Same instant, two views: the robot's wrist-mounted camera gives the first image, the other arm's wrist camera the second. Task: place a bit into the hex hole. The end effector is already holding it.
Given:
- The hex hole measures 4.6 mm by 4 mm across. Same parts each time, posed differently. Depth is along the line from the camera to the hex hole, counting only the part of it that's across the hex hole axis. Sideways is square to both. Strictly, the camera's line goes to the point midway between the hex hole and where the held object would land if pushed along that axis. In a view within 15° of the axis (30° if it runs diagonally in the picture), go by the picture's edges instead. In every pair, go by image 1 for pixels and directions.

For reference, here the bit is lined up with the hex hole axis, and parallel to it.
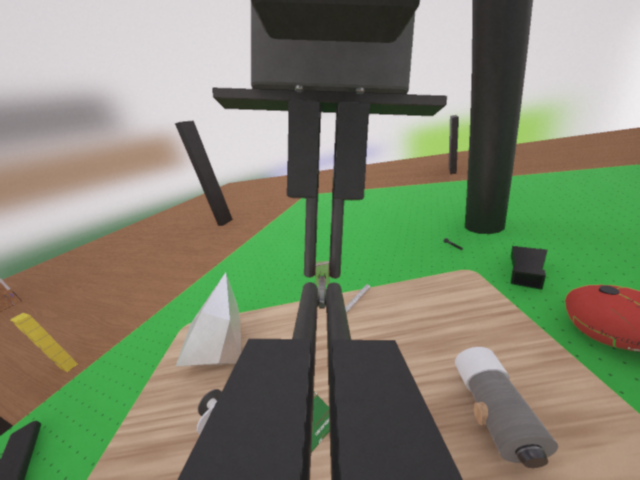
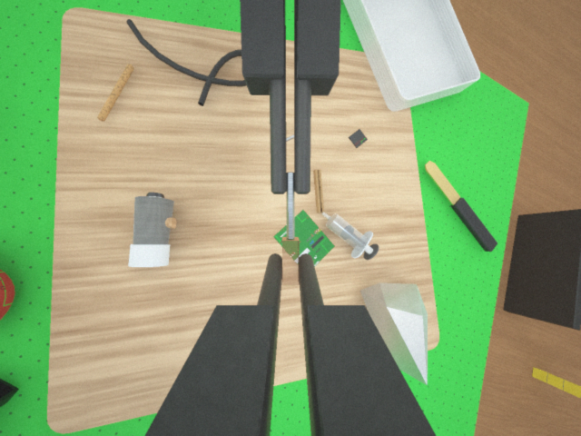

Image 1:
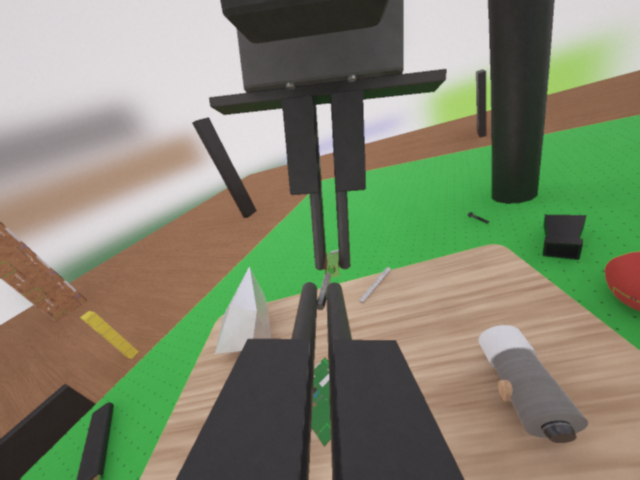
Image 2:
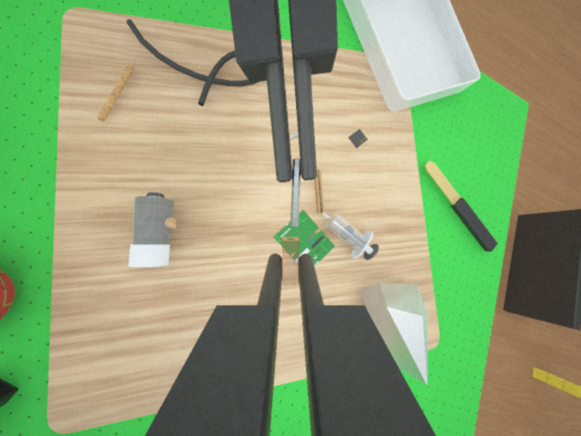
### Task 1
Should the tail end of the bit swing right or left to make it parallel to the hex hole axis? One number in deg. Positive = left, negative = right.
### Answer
-2
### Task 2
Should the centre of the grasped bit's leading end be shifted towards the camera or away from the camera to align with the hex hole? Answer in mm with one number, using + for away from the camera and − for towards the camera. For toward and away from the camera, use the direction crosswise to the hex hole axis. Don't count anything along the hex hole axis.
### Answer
0
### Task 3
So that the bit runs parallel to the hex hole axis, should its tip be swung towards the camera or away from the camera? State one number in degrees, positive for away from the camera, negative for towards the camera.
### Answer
1
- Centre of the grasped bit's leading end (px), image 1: (327, 275)

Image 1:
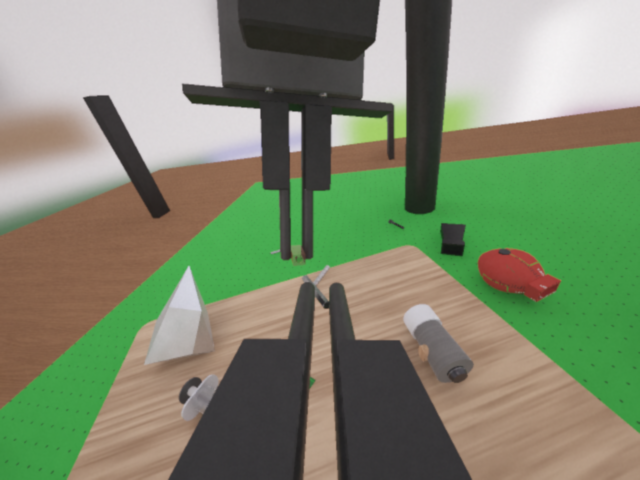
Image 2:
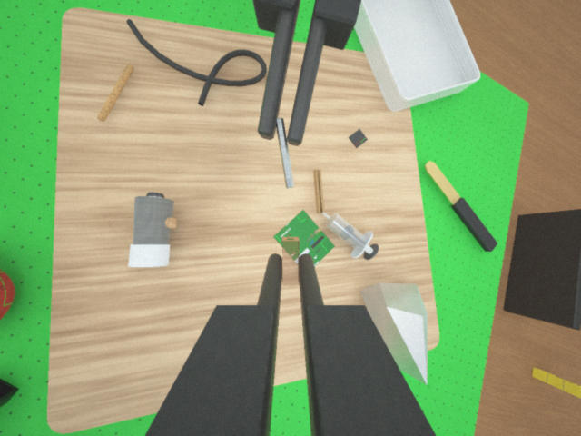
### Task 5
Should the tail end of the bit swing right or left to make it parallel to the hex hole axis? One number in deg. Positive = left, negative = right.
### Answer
9
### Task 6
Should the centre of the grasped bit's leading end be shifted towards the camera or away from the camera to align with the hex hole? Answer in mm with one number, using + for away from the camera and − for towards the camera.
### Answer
-2
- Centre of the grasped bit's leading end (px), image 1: (304, 278)

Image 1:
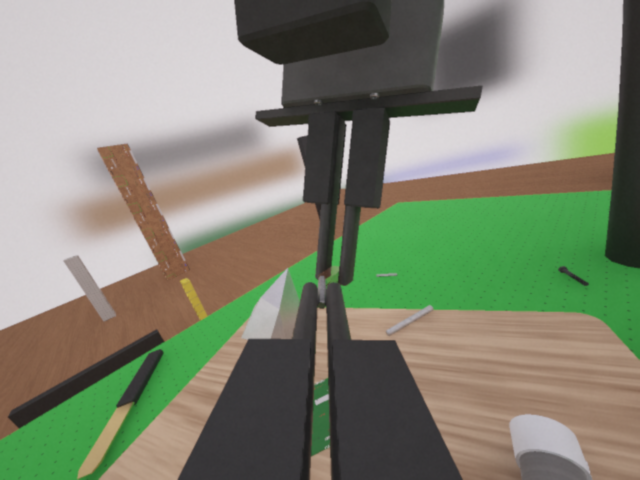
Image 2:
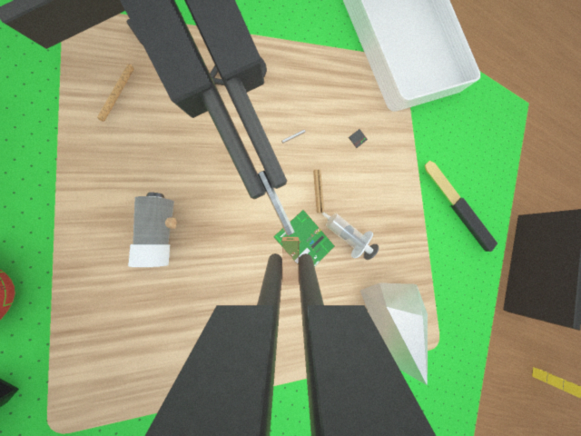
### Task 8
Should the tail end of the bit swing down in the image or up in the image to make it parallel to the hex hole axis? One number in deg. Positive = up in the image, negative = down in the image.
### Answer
17
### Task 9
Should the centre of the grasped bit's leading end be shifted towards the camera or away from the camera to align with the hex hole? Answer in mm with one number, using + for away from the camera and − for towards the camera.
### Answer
2
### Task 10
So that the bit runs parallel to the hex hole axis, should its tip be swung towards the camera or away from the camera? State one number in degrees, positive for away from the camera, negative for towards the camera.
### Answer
-18
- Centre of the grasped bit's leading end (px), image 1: (322, 278)

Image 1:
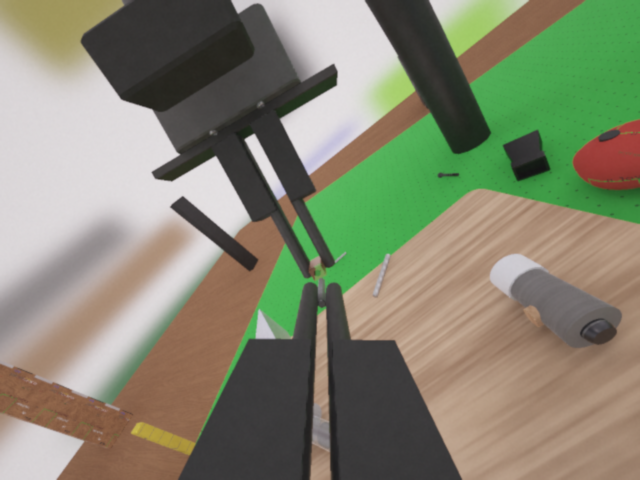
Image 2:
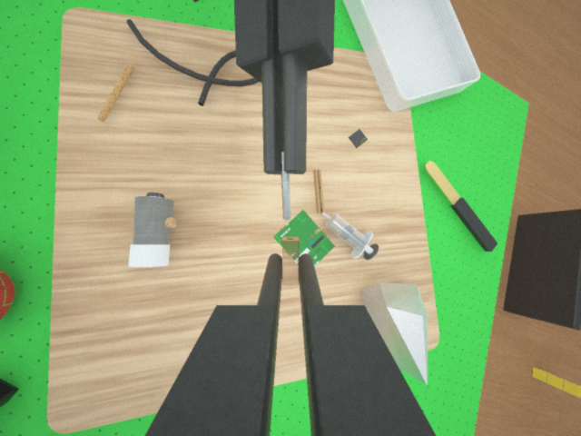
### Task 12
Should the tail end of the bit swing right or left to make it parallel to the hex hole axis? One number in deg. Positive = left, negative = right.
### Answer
1
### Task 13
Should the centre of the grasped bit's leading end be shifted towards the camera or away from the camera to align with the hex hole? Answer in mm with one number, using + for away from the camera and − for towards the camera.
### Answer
-1
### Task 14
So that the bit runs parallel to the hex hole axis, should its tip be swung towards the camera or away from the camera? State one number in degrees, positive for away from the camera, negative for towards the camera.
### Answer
-3
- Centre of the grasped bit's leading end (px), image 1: (321, 280)
